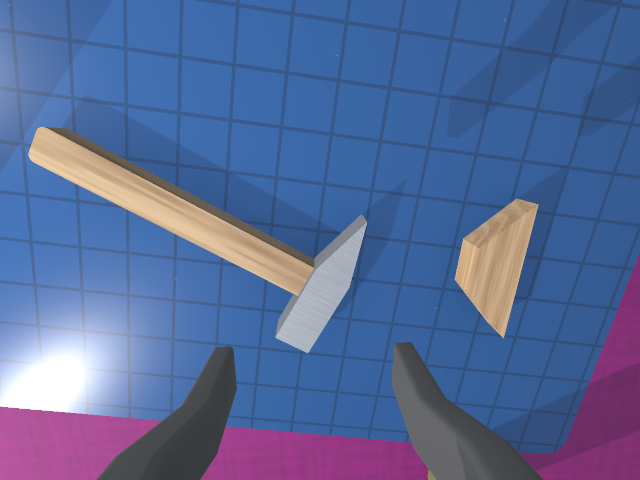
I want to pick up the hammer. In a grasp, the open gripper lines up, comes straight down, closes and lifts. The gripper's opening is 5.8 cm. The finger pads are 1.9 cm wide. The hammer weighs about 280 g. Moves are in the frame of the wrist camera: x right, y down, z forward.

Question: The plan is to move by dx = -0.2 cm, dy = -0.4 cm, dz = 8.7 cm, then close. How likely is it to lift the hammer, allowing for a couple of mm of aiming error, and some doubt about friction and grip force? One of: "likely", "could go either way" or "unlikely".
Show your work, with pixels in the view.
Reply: Open fingertips: [266, 311] and [360, 309]
Their height above the table: 0.8 cm
Way in: clear.
The fingers overlap it by 1.4 cm from their tips.
Width at the pads: 3.2 cm
Once gripped, the pads press on it about 5° from head-on.
Weight: about 280 g
Center of mass: [305, 282], 1.9 cm horizontally from the middle of where it's gripped
The pads can hold that.
Answer: likely
